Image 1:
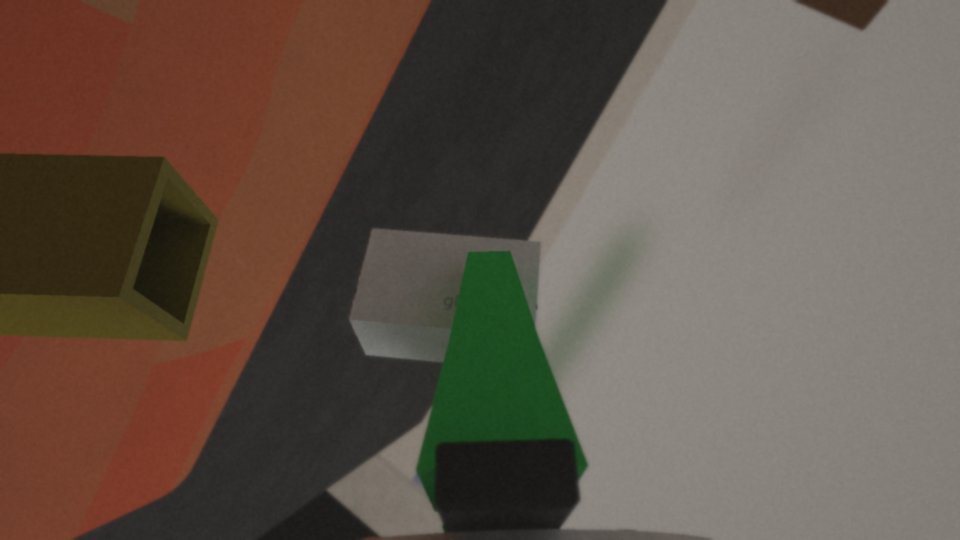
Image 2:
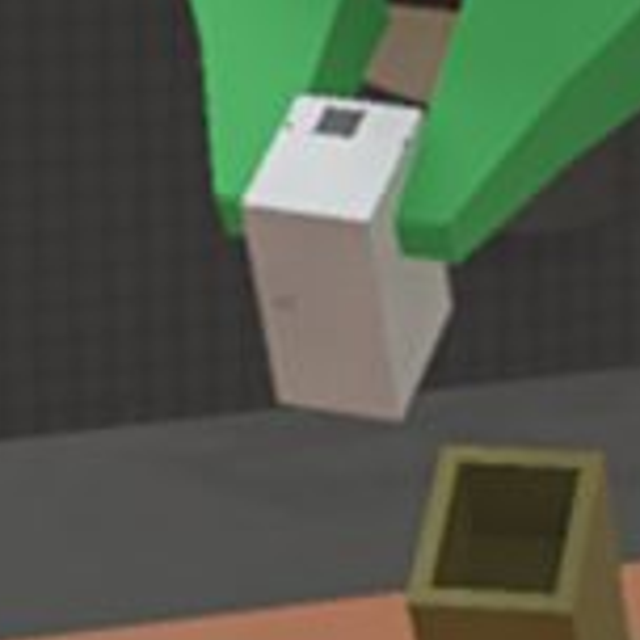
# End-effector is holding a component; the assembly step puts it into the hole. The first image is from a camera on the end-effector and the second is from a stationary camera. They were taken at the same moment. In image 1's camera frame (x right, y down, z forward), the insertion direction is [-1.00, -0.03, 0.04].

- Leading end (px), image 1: (368, 292)
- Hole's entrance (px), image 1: (176, 252)
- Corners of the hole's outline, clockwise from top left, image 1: (167, 177), (210, 224), (183, 324), (132, 288)
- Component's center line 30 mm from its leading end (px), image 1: (519, 305)
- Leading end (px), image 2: (366, 355)
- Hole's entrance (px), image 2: (506, 526)
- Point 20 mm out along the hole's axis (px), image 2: (487, 427)
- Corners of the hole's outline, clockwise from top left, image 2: (458, 460), (581, 467), (556, 595), (428, 588)
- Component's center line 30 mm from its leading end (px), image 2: (336, 176)
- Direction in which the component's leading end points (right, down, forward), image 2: [0.05, 0.78, 0.63]
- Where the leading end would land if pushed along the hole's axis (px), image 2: (401, 516)
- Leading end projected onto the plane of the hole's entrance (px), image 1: (210, 287)

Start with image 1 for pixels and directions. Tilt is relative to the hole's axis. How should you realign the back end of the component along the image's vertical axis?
Tilt it up

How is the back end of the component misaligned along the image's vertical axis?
Tilted down

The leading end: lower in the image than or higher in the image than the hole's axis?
Lower

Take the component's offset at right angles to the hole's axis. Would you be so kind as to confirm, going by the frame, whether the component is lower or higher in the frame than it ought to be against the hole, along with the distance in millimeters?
Lower, 6 mm

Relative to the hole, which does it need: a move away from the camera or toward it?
toward

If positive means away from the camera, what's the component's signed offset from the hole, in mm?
+13 mm

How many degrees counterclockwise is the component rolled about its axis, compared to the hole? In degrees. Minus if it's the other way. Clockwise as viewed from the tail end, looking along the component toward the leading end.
-7

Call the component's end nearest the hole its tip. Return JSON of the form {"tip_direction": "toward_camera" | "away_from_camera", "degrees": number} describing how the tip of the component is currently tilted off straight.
{"tip_direction": "away_from_camera", "degrees": 2}

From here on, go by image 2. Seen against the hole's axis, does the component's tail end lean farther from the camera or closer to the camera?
Farther

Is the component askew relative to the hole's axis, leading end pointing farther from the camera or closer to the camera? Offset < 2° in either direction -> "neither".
Closer
